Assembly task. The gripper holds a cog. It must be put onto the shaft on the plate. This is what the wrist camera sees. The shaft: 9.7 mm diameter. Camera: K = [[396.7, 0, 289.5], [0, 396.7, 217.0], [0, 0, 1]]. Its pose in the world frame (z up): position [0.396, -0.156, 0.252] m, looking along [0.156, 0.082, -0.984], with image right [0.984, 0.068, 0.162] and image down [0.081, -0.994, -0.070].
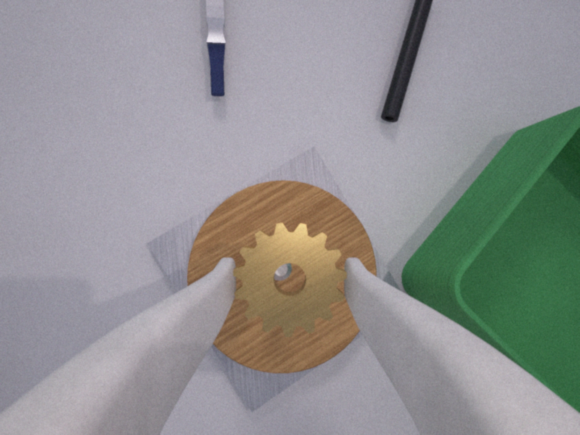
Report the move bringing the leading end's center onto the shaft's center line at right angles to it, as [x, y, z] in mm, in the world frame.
[-2.5, 2.2, 0.0]
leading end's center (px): x=289, y=276
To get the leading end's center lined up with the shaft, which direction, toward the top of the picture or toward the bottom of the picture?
up
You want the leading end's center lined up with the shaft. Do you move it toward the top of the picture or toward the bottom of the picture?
up
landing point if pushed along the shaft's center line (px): x=286, y=274
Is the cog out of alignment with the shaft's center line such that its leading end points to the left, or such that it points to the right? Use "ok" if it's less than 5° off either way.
right
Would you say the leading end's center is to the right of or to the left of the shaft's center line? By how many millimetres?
right, 2.3 mm
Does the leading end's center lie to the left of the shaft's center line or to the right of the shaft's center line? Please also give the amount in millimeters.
right, 2.3 mm
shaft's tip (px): x=280, y=268
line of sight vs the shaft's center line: 8.6°
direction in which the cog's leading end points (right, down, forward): [0.00, 0.01, 1.00]
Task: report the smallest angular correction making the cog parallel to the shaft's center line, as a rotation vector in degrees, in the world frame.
[-4, 9, 0]
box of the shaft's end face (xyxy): [273, 261, 287, 275]
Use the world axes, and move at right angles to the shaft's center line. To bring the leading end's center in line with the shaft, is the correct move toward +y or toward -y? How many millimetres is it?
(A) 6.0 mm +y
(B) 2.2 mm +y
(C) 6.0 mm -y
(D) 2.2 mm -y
B
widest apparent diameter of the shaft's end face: 14 px
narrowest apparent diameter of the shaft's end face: 14 px
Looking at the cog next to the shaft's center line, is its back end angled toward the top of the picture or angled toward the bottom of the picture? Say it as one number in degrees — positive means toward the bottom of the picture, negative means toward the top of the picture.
3.5
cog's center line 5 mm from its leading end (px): x=289, y=278
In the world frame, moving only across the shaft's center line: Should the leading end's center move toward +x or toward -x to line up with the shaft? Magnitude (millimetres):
-x, 2.5 mm
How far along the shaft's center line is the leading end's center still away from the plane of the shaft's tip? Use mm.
Can't tell exactly from nearly end-on: roughly 1 to 18 mm. A side view would help.
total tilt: 10.0°
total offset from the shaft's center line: 3.3 mm
